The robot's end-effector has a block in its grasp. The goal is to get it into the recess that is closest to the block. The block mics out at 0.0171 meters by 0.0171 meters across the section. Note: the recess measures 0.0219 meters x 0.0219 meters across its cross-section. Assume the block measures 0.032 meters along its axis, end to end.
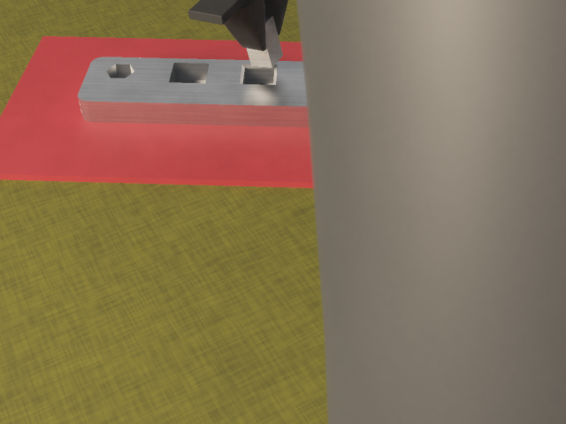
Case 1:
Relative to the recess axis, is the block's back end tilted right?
no
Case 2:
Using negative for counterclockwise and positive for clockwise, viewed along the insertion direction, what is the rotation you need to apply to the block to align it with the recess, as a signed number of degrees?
-25.0°
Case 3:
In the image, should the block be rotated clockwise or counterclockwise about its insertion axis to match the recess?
counterclockwise
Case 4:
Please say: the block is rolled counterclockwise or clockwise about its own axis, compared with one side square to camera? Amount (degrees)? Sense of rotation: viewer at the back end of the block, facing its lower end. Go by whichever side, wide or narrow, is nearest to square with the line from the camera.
35.4° clockwise
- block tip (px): (267, 61)
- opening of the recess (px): (258, 74)
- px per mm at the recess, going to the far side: 0.8
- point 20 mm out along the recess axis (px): (258, 50)
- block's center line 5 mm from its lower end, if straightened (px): (267, 55)
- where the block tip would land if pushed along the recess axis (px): (267, 73)
